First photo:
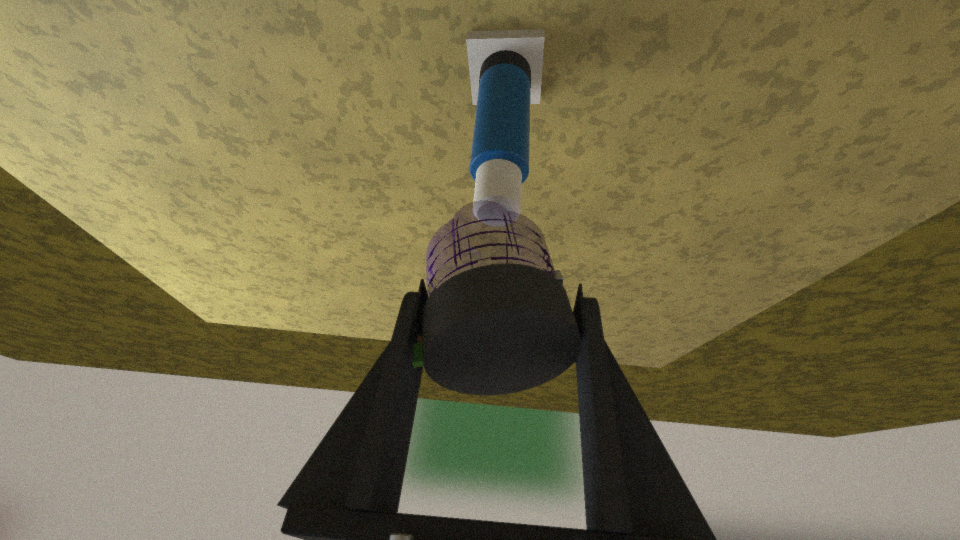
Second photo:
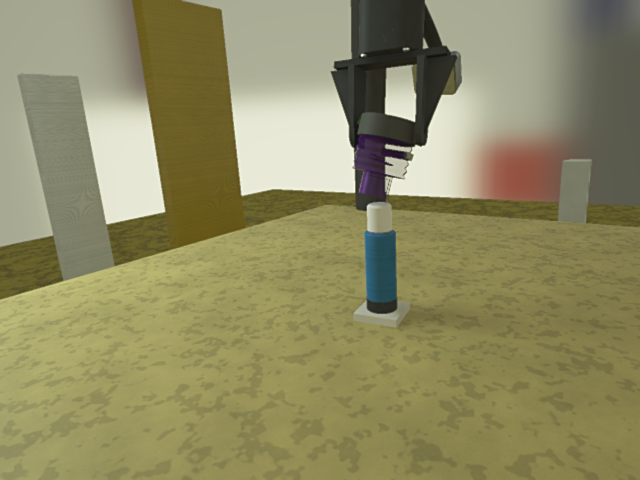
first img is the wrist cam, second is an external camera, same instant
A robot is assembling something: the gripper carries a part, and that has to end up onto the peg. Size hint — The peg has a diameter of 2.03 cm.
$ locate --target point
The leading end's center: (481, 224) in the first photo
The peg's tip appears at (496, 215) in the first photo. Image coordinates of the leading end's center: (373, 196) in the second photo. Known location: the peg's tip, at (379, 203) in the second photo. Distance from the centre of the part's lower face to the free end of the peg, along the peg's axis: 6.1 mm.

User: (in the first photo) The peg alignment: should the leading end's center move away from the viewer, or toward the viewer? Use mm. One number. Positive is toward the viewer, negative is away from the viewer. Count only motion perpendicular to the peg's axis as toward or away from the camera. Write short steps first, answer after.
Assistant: The first photo: leading end at (481, 224), peg at (496, 215)
The second photo: leading end at (373, 196), peg at (379, 203)
Let g be the gap along the axis, d the offset away from the first photo's camera, and s the offset to the right in the first photo
s ≈ -5.9 mm
In the first photo it looks 4.2 mm out along the axis: 0.8 g + 0.6 d + 0.01 s = 4.2
In the second photo it looks 6.7 mm out along the axis: 0.98 g - 0.16 d - 0.08 s = 6.7
Solving: g = 6.2 mm, d = -1.1 mm
Final answer: -1.1
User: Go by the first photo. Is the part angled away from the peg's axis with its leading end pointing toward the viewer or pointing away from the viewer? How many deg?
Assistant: 14 degrees away
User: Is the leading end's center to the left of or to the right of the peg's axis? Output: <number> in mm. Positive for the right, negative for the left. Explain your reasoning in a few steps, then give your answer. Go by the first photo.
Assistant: Leading end at (481, 224), peg at (496, 215)
Gap along the axis ≈ 6.1 mm
Pushed straight on, it lands at (482, 212)
Its miss has a component of 14.0 px to the left
Scale that way ≈ 2.39 px/mm
Offset = 14.0 / 2.39 = 5.9 mm
Final answer: -5.9
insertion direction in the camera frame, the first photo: [0.07, -0.87, 0.49]
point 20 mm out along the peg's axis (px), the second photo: (378, 179)
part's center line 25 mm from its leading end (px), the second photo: (380, 166)
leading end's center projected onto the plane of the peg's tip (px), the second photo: (373, 203)
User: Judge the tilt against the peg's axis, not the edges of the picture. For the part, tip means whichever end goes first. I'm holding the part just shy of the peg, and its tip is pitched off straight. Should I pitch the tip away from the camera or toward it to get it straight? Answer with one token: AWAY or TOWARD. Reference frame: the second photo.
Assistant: AWAY
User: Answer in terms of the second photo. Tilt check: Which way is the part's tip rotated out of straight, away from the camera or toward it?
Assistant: The tip is rotated 9° toward the camera.
